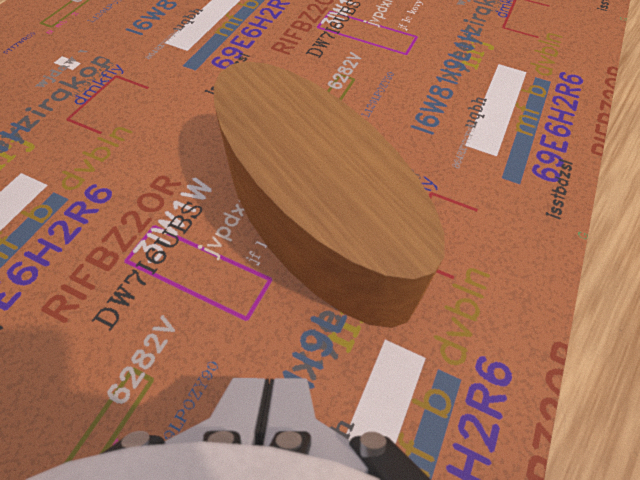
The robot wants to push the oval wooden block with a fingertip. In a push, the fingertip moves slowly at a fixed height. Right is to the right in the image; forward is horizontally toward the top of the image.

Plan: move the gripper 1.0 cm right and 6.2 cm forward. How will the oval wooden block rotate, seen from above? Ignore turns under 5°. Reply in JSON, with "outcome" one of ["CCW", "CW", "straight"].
{"outcome": "CCW"}

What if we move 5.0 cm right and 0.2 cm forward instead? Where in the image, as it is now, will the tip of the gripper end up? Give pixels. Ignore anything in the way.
[473, 397]
